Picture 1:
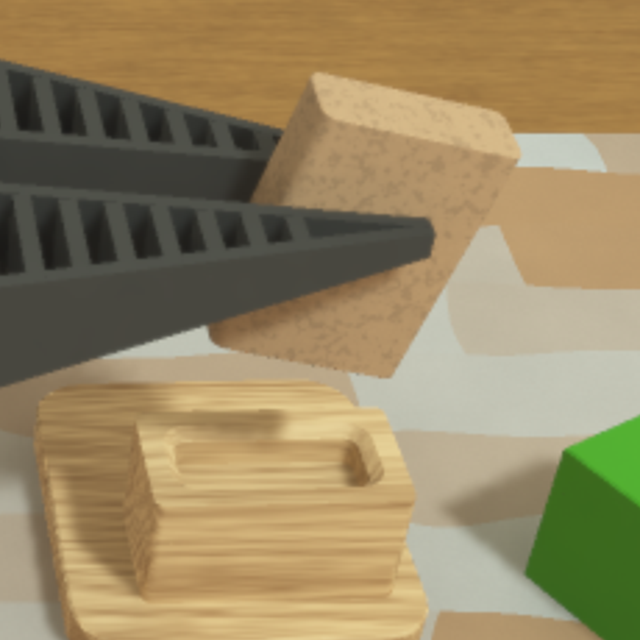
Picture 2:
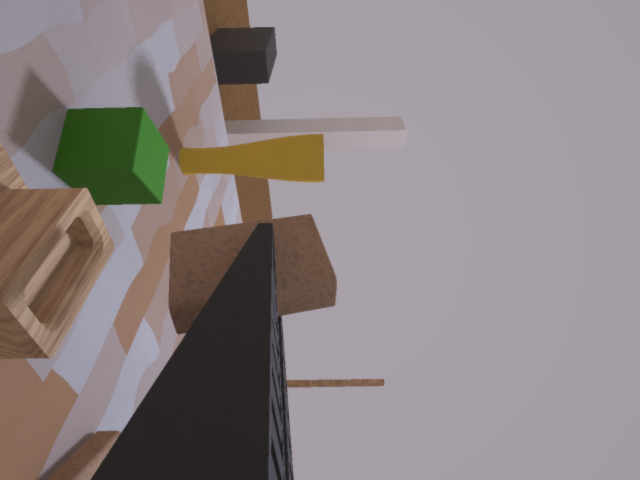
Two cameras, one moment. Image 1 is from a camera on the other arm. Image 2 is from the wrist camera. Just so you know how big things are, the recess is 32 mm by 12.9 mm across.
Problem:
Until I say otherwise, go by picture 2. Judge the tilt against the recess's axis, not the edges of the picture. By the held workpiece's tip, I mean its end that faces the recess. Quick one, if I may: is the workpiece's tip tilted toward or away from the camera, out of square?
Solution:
Toward
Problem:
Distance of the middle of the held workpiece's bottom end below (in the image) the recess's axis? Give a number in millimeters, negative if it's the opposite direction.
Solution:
4
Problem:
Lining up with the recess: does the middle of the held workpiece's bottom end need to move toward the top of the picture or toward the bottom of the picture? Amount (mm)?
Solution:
Up, 4 mm
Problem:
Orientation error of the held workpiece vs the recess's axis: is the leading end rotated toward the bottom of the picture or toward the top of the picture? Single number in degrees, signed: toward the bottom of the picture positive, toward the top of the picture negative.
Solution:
8
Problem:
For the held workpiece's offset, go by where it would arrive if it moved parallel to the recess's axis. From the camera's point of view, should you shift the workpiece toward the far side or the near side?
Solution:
The near side
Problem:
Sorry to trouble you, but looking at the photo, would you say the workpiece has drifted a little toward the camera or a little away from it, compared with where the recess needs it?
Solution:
away
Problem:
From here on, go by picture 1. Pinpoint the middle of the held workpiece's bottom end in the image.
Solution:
(296, 339)
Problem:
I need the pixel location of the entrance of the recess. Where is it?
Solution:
(272, 455)
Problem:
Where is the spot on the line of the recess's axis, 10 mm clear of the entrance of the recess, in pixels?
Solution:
(281, 409)
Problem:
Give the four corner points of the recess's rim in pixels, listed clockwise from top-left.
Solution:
(172, 433), (357, 429), (375, 478), (185, 482)
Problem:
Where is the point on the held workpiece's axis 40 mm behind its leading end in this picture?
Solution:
(407, 131)
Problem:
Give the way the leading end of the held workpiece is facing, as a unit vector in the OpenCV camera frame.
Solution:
[-0.25, 0.71, 0.66]
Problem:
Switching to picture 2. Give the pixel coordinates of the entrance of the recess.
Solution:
(70, 266)
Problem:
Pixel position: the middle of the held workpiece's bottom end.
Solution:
(174, 280)
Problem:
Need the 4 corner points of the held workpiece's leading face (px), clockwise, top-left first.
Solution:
(170, 229), (178, 258), (177, 338), (167, 308)
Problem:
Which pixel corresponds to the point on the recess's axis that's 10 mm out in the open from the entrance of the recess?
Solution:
(105, 266)
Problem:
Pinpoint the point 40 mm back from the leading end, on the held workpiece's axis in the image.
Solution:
(312, 258)
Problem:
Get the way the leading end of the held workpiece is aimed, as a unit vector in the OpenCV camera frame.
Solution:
[-0.97, 0.14, -0.20]
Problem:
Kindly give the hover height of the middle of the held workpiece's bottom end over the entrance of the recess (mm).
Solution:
28 mm
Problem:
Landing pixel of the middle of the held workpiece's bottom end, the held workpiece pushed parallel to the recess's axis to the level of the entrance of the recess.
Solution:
(75, 282)
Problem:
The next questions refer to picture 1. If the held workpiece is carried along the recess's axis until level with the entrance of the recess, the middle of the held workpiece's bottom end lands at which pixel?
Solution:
(270, 474)
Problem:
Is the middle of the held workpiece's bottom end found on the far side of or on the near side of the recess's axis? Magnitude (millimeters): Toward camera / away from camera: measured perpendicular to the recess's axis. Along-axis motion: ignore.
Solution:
Near side, 5 mm
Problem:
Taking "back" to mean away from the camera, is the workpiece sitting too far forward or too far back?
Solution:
too far forward
